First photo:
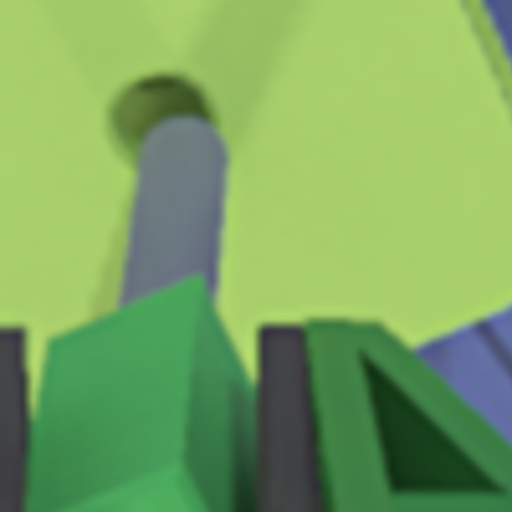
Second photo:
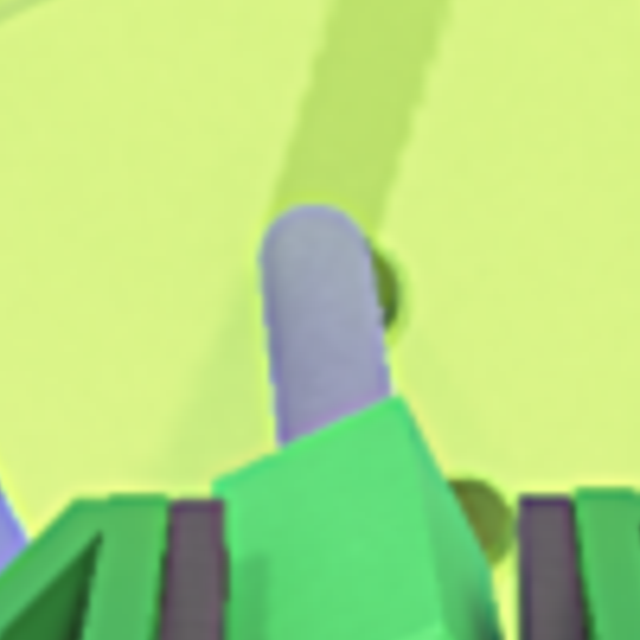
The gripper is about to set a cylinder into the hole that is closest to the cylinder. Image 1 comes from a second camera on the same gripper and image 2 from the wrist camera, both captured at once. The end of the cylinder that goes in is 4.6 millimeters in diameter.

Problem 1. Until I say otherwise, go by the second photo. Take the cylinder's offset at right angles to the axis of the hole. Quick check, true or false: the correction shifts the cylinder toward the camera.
False

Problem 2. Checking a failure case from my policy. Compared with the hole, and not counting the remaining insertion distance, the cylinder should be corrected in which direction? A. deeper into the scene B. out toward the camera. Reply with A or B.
A

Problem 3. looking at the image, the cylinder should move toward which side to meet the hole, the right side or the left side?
the right side
